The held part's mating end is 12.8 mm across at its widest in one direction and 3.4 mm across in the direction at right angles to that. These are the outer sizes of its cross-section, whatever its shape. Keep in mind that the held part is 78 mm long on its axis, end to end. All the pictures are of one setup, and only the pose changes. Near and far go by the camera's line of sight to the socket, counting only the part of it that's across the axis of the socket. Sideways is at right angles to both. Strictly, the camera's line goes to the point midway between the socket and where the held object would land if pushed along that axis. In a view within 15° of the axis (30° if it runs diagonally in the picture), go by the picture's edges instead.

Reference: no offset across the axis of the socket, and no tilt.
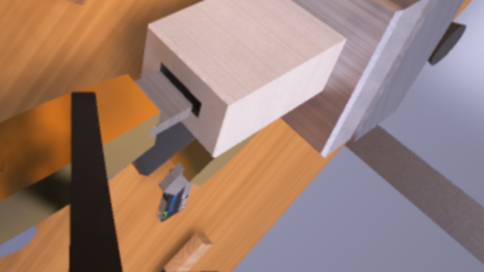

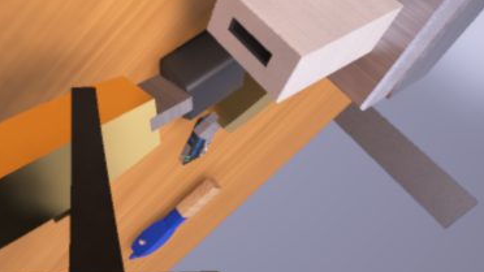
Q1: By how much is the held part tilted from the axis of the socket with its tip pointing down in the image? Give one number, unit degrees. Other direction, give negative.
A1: -2
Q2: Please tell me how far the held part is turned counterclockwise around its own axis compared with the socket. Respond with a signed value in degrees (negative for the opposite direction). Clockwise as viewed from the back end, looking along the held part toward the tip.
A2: 25
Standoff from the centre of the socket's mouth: 28.1 mm
